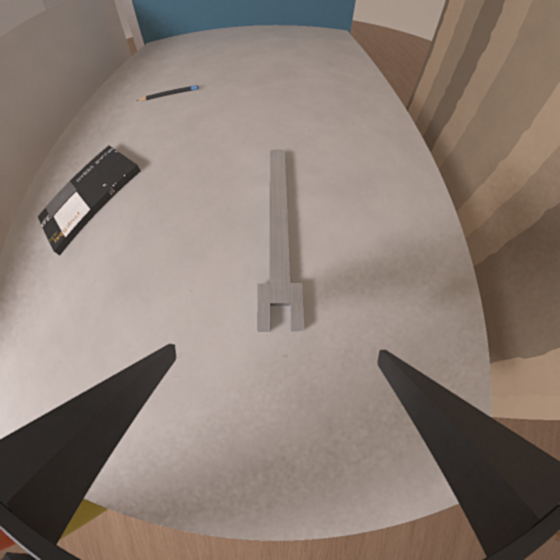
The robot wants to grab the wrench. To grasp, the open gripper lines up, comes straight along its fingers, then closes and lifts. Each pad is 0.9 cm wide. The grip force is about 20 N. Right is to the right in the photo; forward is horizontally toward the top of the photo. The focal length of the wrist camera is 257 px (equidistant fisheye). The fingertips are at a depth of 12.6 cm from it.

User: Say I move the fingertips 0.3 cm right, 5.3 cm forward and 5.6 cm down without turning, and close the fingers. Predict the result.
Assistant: The fingers miss it, and close on air.

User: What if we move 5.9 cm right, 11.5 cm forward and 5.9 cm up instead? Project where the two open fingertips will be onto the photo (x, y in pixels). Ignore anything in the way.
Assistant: [288, 106] and [463, 138]

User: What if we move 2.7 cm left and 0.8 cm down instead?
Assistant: [140, 348] and [326, 360]

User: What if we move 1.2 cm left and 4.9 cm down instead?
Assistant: [185, 356] and [336, 362]

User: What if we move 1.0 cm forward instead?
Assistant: [177, 333] and [377, 338]

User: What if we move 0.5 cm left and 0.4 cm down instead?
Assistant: [170, 351] and [367, 357]

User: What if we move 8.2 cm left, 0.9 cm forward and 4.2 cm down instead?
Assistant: [106, 335] and [236, 349]

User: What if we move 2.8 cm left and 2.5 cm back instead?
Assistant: [129, 390] and [328, 407]

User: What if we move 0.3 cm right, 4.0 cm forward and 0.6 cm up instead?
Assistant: [184, 276] and [380, 281]
